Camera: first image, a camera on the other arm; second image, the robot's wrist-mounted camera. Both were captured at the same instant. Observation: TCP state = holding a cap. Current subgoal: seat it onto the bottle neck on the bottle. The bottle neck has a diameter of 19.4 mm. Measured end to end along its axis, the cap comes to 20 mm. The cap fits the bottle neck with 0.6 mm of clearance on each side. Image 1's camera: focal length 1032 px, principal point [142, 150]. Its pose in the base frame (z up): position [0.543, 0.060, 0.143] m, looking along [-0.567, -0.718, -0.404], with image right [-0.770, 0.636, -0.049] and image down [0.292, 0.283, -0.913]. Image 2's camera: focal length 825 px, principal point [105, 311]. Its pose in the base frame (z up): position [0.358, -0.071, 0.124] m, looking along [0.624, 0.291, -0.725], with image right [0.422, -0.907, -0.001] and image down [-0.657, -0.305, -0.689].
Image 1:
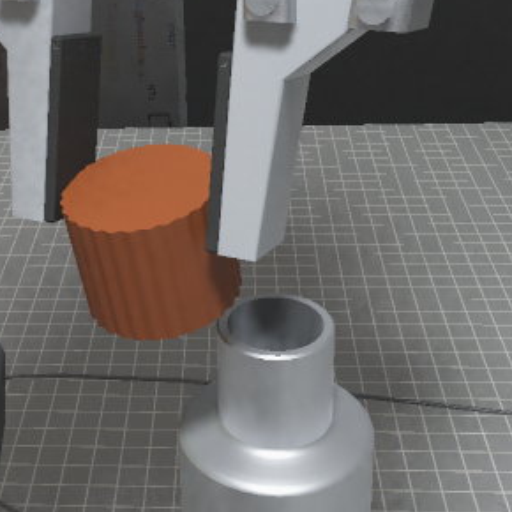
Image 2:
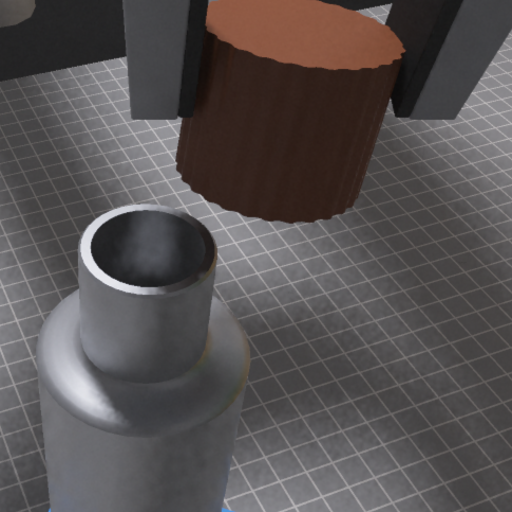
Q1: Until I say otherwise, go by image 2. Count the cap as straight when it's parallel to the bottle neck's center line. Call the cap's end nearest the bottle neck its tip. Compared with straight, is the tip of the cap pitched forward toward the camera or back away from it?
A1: The tip is pitched forward toward the camera.
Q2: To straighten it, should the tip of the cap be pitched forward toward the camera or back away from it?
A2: The tip should be pitched back away from the camera.
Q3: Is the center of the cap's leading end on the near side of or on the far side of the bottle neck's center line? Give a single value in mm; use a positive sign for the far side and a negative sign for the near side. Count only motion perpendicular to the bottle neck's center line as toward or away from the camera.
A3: 9.7
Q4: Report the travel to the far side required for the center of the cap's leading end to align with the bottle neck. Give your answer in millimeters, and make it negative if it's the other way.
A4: -9.7
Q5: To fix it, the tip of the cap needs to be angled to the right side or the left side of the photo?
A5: It needs to be angled to the right side.
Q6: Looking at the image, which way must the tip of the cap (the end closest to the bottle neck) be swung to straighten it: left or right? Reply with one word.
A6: right
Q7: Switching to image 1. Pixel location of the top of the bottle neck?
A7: [275, 323]
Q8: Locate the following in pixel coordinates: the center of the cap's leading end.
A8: [164, 289]
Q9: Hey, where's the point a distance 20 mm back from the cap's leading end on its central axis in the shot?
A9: [140, 186]
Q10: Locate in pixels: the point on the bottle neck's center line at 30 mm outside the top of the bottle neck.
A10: [275, 157]
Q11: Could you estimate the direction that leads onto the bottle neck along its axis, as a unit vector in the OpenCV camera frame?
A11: [0.05, 0.91, 0.40]
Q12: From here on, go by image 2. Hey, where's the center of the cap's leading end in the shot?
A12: [266, 173]
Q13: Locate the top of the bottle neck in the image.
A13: [147, 246]
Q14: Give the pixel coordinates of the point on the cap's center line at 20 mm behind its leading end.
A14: [300, 30]
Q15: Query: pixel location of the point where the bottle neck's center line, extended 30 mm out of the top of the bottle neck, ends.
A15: [157, 47]
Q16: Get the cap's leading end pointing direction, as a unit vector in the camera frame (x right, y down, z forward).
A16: [-0.09, 0.78, 0.62]
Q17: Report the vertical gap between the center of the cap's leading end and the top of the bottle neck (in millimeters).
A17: 7.0 mm
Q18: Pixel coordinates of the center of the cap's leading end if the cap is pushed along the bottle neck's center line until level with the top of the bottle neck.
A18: [259, 212]
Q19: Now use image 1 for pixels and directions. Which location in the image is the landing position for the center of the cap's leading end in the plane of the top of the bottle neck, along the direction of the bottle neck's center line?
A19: [166, 325]
